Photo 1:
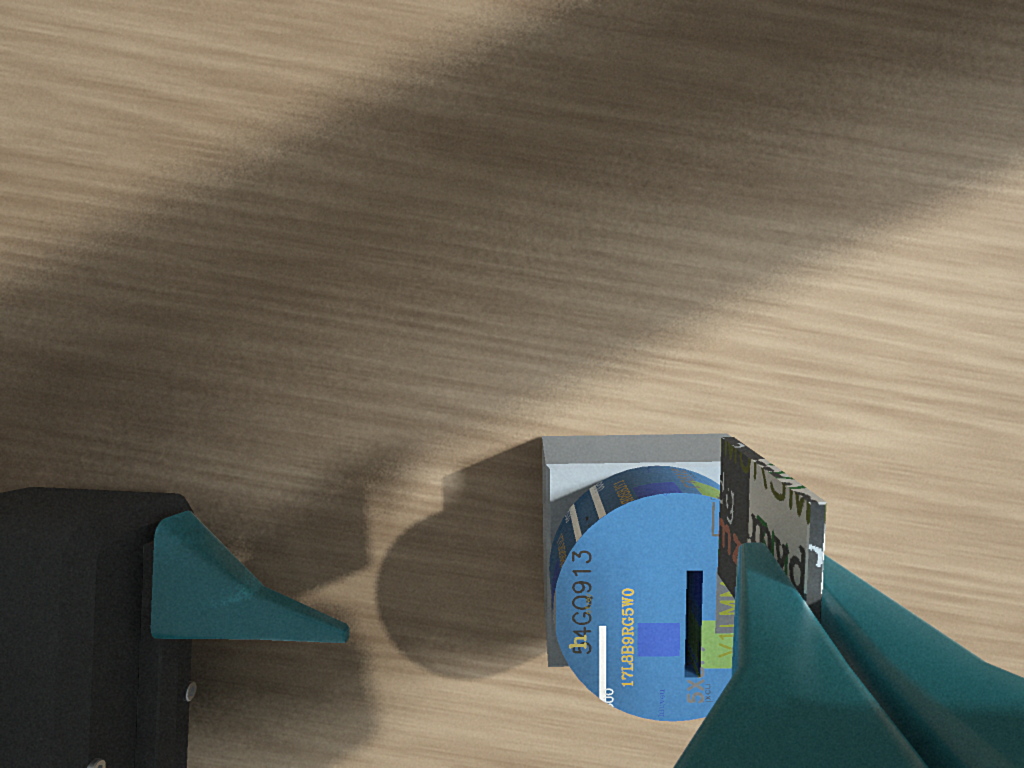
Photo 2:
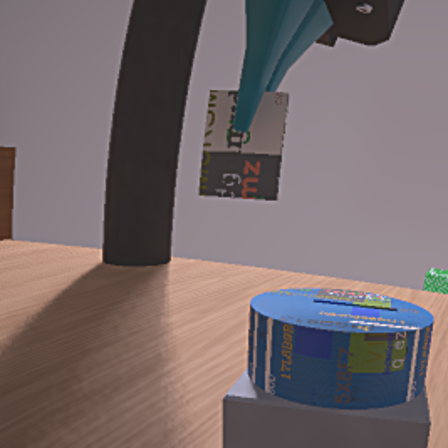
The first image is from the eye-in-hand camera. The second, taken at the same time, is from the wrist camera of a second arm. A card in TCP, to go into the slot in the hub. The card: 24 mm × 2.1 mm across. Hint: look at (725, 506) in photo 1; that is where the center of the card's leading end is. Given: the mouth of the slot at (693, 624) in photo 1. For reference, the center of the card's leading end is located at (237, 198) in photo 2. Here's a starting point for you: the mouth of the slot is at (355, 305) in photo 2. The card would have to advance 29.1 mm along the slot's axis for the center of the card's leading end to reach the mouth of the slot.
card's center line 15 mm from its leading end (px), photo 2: (242, 147)
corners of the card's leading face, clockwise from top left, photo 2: (198, 195), (200, 195), (277, 200), (275, 201)
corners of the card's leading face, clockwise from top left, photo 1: (720, 436), (733, 436), (729, 573), (717, 573)
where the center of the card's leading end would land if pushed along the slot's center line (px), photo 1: (681, 459)
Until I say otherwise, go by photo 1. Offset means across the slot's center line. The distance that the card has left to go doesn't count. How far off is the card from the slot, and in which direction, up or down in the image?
38.0 mm up
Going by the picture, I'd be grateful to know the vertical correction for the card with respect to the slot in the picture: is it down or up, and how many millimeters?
Down, 38.0 mm
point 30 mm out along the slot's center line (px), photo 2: (366, 206)
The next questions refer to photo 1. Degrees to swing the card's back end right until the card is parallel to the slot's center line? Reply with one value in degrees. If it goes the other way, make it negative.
0
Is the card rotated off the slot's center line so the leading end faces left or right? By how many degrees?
0°
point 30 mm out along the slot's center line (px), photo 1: (740, 716)
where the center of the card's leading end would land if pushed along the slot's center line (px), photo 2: (230, 294)
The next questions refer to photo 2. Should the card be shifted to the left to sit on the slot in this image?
No
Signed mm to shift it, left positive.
-38.0 mm
